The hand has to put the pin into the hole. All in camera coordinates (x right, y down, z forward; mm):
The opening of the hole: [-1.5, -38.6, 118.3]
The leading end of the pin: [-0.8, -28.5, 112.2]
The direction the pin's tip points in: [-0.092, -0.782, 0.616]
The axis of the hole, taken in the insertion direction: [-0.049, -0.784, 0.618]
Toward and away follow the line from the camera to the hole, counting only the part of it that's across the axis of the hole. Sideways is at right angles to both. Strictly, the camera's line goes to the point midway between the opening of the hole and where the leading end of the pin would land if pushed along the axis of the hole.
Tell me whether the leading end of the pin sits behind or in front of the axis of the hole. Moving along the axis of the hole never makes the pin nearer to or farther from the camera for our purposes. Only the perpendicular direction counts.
Behind

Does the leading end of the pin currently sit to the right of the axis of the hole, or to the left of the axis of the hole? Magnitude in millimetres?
Right, 0.1 mm

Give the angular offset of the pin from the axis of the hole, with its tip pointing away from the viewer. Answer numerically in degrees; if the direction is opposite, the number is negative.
-0.1
